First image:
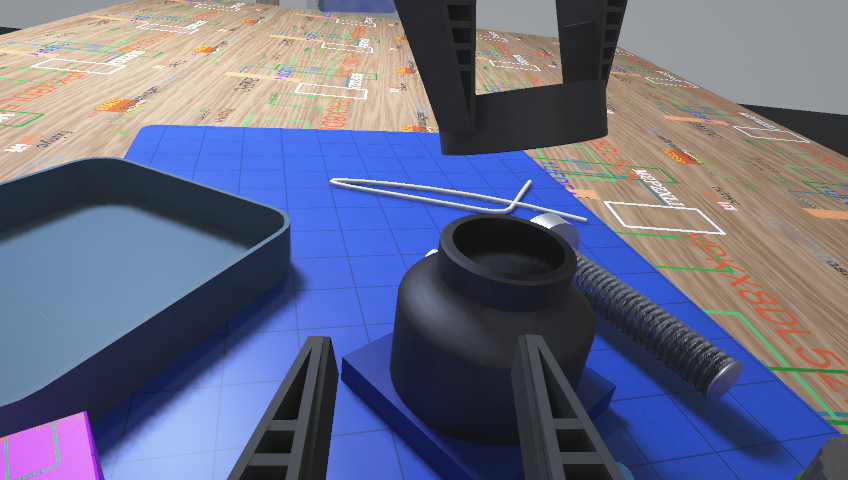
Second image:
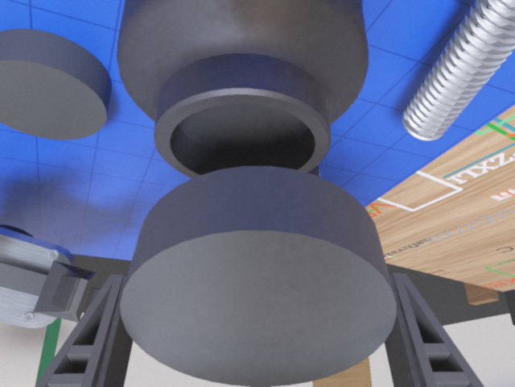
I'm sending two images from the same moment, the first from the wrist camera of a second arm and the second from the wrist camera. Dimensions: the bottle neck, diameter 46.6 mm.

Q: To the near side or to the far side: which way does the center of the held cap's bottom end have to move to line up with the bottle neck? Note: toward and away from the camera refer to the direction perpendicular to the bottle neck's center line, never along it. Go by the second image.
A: Far side
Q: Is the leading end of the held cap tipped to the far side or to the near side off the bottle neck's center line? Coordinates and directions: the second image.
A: Far side
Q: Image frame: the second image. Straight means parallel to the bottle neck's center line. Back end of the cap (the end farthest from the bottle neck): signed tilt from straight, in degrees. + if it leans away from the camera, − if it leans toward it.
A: -21°
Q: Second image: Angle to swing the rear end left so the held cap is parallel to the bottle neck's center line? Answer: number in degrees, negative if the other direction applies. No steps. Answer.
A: -1
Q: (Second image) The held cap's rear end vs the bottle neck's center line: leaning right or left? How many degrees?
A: Left, 1 degree
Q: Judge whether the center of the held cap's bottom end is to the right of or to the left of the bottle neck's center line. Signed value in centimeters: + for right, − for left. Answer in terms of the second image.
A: 0.39
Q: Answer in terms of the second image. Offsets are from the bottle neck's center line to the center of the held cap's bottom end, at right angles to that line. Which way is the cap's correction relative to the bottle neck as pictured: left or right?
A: Left
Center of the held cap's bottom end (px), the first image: (522, 144)
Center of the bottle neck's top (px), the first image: (508, 243)
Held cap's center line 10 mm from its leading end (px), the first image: (519, 112)
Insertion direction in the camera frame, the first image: [-0.11, 0.87, 0.49]
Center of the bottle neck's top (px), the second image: (242, 148)
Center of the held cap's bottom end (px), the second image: (258, 258)
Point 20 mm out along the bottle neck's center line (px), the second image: (242, 218)
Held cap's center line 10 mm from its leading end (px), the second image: (258, 296)
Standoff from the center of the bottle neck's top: 3.25 cm
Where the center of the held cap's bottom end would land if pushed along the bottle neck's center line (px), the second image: (258, 134)
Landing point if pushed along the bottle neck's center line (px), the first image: (503, 232)
